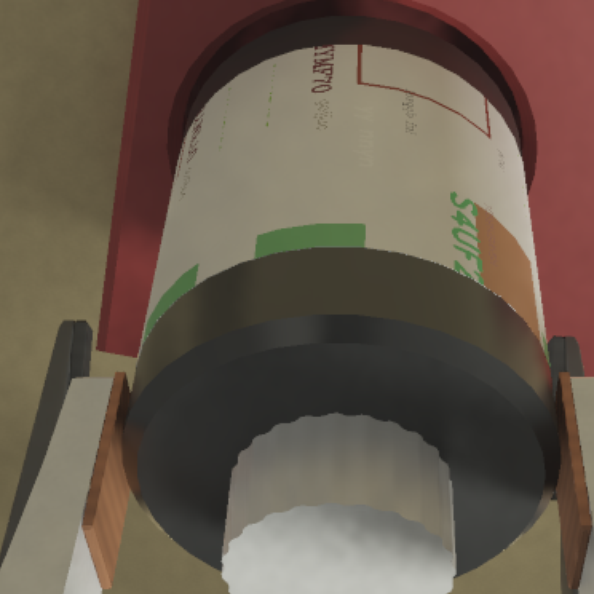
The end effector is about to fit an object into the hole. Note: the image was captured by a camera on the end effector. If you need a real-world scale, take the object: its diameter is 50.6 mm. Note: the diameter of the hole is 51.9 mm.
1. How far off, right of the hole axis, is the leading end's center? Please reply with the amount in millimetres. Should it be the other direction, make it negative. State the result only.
0.0
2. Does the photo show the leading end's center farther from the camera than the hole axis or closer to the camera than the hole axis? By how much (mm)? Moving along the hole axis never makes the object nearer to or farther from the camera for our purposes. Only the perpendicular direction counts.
Closer, 0.3 mm
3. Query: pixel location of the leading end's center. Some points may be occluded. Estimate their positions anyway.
(352, 161)
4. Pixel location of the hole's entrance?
(352, 161)
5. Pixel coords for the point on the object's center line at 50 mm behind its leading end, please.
(344, 406)
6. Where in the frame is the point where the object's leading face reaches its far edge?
(348, 276)
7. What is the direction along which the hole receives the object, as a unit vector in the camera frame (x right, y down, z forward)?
[0.00, -0.73, 0.68]
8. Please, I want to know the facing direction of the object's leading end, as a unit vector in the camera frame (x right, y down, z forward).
[0.00, -0.73, 0.68]
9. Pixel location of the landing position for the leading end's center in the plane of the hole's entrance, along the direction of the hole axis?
(352, 159)
